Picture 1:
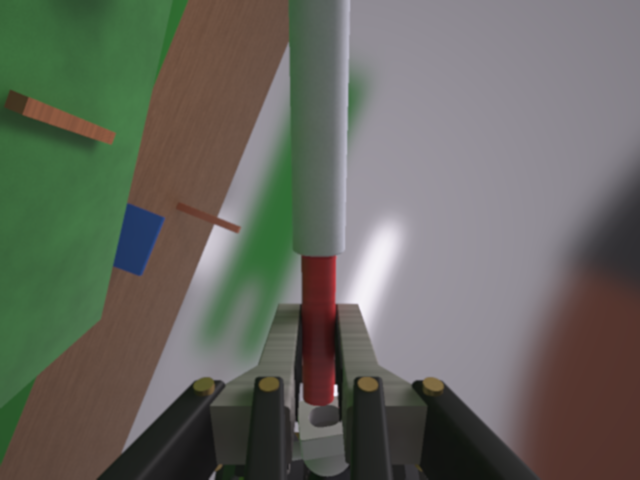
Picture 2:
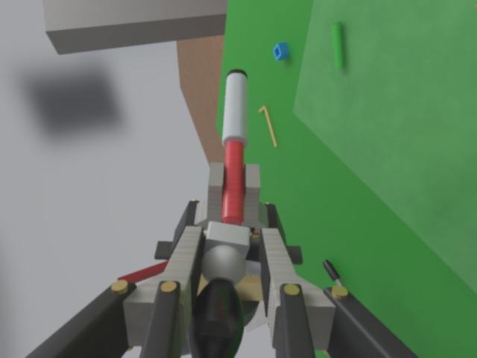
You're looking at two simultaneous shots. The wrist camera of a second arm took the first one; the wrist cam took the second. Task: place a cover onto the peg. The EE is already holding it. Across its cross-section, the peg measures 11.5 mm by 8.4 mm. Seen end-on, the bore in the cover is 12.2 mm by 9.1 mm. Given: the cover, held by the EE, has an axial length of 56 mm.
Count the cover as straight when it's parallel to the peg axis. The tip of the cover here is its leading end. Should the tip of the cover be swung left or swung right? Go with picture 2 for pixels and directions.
It should be swung left.
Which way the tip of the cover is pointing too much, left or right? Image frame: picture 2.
It points too much to the right.
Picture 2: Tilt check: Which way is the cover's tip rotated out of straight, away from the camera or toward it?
The tip is rotated 9° away from the camera.
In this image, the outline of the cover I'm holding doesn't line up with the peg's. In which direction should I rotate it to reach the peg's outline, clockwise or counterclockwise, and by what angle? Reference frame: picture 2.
Counterclockwise, 8°.
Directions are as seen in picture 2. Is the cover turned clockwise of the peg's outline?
Yes.
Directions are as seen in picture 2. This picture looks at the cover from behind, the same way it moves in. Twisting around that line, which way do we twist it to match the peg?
Counterclockwise.
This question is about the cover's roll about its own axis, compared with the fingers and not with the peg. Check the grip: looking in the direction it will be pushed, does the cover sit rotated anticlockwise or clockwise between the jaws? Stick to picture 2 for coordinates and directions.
It sits rotated clockwise between the jaws.
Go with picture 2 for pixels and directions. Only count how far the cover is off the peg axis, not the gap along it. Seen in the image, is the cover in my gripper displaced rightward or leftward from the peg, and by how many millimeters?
Leftward, 2 mm
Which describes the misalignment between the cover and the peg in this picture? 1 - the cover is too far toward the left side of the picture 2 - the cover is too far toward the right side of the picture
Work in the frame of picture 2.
1
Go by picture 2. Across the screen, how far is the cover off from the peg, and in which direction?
2 mm to the left
